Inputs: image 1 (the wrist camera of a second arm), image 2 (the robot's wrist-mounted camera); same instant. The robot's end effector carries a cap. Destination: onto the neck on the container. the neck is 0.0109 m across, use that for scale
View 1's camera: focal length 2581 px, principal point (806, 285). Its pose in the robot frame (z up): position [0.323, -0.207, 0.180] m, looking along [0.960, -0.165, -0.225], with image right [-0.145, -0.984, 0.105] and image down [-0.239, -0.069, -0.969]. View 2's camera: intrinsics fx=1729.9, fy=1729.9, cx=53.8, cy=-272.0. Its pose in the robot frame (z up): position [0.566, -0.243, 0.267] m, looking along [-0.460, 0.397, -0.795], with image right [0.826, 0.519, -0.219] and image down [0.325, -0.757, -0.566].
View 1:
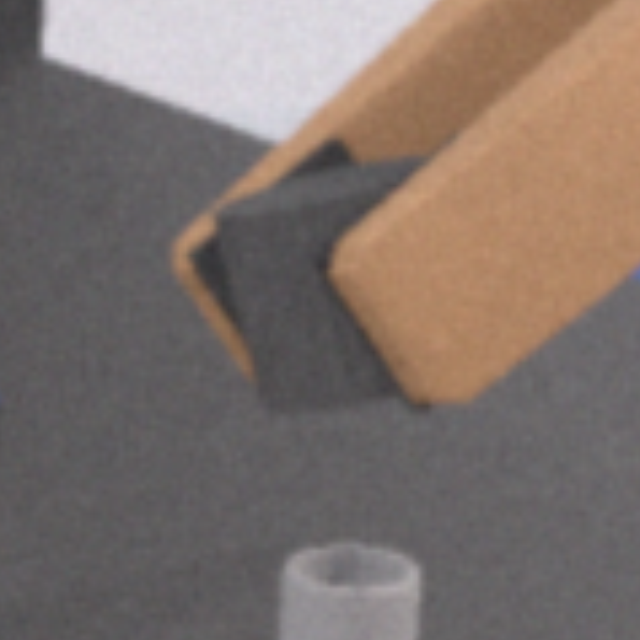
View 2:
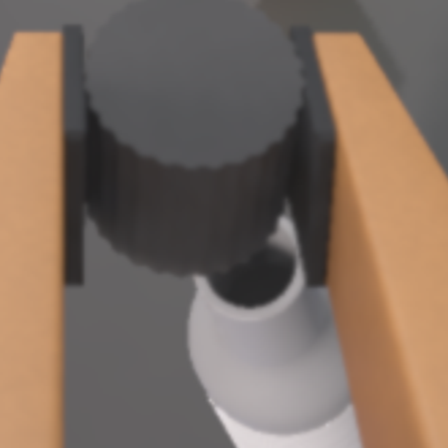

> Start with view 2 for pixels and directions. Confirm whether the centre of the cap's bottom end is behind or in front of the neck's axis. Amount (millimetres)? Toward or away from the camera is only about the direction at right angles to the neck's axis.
2 mm behind

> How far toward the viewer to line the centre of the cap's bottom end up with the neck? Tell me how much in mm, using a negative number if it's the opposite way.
2

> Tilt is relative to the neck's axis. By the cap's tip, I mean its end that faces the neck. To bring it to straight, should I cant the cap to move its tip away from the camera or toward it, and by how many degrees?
Tip away from the camera, 8°

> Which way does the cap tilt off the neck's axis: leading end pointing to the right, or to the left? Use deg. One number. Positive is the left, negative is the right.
16
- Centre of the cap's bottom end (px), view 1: (375, 378)
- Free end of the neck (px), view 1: (352, 568)
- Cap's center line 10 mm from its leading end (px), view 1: (343, 255)
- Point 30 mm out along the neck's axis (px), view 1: (377, 206)
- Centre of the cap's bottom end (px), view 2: (183, 185)
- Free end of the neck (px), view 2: (249, 260)
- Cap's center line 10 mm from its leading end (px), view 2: (189, 116)
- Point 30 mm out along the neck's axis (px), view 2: (200, 139)
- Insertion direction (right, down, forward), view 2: [0.22, 0.57, 0.79]
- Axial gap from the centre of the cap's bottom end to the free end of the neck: 17 mm
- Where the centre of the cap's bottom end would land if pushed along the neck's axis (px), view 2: (212, 249)
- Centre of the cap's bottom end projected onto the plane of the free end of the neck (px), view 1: (360, 584)

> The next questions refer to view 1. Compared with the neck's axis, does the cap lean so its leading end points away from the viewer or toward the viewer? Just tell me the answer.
Toward

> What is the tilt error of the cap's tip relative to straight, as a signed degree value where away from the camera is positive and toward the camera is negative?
-4°

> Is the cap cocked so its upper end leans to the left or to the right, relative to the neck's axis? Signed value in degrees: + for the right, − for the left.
-18

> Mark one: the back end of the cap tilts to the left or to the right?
left
